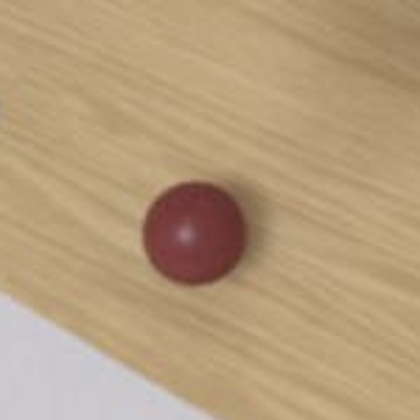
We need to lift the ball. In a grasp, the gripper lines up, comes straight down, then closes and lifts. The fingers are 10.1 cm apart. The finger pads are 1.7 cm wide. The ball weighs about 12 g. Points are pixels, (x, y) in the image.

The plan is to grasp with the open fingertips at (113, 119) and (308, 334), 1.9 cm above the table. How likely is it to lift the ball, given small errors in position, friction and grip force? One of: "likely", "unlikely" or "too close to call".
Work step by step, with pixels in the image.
Way in: clear.
The fingers overlap it by 1.5 cm from their tips.
Width at the pads: 3.2 cm
Once gripped, the pads press on it about 10° from head-on.
Weight: about 12 g
Center of mass: (195, 233), 0.5 cm horizontally from the middle of where it's gripped
The pads can hold that.
Answer: likely
